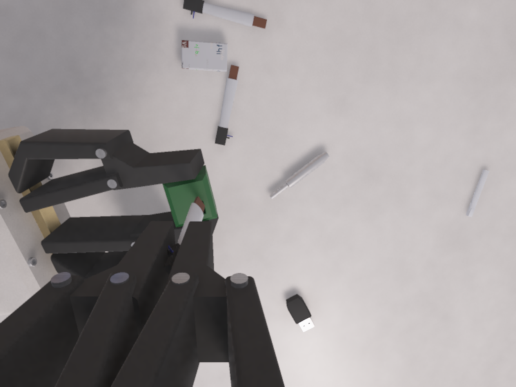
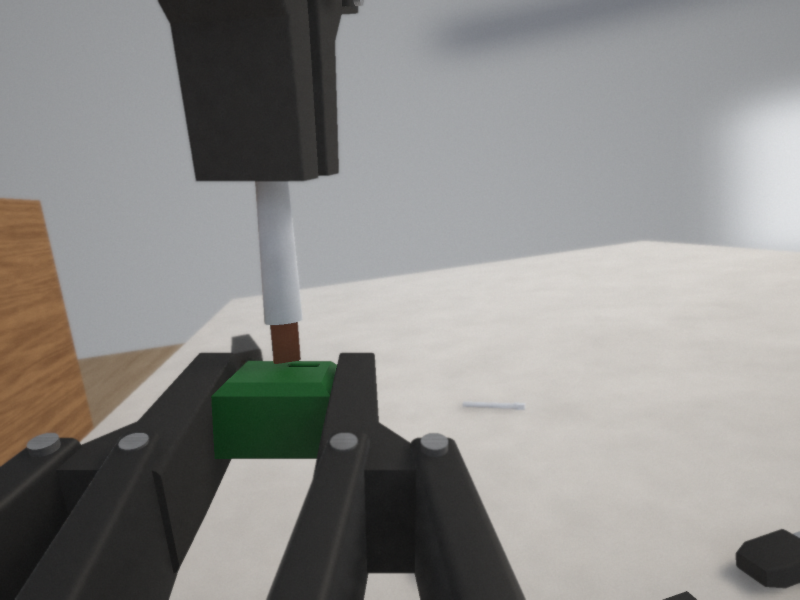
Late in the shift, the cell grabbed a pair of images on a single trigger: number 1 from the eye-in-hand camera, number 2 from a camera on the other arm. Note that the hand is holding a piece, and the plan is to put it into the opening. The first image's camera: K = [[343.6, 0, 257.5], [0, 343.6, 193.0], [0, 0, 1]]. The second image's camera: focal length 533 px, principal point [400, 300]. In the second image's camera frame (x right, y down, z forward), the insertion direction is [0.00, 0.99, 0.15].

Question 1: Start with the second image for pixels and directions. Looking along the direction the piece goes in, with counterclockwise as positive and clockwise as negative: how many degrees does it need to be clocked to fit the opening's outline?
-19.1°
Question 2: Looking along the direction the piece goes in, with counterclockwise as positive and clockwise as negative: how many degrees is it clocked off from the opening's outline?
19.1°
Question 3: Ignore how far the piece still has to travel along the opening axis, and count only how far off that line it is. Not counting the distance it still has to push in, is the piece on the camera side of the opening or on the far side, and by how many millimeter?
On the far side, 0.9 mm.
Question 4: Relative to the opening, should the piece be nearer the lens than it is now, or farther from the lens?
Nearer
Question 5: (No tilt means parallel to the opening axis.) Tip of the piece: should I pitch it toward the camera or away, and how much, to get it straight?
Toward, 7.9°
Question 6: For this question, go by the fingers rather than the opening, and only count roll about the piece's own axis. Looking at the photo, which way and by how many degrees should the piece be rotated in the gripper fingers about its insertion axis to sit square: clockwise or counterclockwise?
clockwise, 30.1°
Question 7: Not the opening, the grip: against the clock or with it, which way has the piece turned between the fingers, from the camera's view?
against
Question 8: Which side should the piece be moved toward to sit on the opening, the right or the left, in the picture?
right
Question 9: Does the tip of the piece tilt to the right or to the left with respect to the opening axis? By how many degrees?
Right, 2.6°
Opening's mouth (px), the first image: [202, 207]
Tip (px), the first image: [200, 201]
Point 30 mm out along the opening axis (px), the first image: [202, 237]
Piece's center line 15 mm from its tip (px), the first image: [195, 215]
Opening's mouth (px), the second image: [303, 365]
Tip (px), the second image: [287, 361]
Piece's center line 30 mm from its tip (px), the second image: [276, 234]
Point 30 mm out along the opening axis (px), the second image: [299, 236]
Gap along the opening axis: 1.0 mm
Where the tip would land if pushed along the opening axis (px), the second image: [287, 365]
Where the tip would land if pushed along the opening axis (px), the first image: [200, 200]
